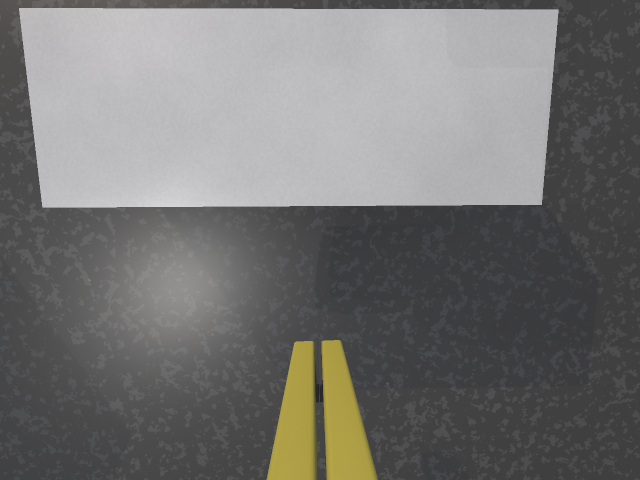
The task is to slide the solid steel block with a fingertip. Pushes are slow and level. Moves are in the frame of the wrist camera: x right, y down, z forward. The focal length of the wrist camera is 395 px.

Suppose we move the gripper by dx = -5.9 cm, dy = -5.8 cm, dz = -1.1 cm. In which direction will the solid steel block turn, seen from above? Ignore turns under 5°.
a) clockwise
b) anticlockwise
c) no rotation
a

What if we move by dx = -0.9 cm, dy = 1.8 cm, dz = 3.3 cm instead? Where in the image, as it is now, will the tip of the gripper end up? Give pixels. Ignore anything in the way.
[294, 370]

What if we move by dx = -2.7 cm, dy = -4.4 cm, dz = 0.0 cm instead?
[232, 209]

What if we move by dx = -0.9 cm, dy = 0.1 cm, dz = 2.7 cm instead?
[296, 331]

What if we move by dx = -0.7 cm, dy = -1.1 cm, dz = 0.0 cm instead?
[294, 311]
